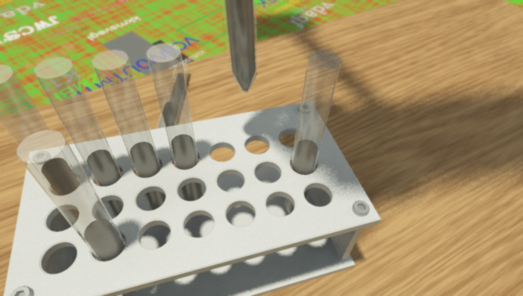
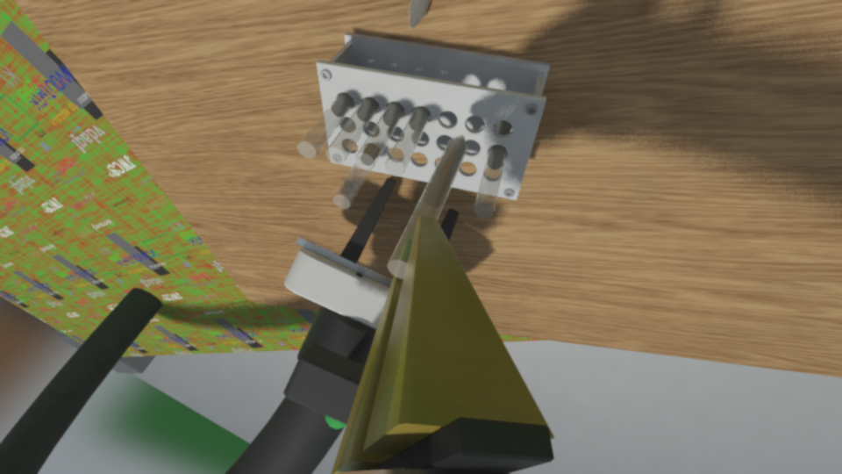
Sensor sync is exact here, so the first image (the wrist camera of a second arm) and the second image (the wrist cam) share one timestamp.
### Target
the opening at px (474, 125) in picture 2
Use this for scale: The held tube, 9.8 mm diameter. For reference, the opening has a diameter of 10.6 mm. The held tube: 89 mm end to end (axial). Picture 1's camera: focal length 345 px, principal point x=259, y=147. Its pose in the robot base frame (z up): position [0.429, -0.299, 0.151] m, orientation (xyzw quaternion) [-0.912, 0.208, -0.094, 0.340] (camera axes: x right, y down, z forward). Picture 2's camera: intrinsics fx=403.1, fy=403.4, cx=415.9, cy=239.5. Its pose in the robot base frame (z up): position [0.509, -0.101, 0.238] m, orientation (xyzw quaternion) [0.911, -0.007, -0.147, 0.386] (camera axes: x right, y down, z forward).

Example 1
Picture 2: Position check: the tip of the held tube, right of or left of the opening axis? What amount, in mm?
4.3 mm left
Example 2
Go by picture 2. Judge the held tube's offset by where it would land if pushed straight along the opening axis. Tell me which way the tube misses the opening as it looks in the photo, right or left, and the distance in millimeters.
Left, 4.3 millimeters
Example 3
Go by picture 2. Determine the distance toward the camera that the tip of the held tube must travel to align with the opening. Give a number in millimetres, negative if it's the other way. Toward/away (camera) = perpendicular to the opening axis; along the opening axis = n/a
-5.9
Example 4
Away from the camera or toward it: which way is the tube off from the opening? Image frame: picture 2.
toward
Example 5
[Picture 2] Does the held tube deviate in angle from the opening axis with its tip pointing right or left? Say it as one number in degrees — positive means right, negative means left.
3.0
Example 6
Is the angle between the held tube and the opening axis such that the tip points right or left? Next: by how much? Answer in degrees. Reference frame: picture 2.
3.0° right
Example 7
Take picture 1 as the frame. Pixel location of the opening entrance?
x=257, y=144
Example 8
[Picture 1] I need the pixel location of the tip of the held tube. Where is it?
x=245, y=91
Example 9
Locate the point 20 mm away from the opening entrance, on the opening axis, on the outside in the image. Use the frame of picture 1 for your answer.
x=258, y=108
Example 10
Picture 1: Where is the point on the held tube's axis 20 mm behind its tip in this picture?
x=242, y=43
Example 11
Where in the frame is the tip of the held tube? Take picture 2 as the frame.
x=461, y=137
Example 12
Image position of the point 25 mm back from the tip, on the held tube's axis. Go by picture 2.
x=448, y=165
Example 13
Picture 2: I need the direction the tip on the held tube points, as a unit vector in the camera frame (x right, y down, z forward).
[0.31, -0.68, 0.66]
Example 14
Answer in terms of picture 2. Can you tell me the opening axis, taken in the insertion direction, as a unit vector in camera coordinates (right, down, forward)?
[0.26, -0.70, 0.66]
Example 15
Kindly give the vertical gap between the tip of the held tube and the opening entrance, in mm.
23.6
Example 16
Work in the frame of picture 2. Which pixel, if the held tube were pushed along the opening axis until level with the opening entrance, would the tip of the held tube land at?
x=470, y=113
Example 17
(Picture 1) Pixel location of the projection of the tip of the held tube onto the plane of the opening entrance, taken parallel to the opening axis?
x=245, y=134
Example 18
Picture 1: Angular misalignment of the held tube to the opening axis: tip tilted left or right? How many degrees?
3.1° right
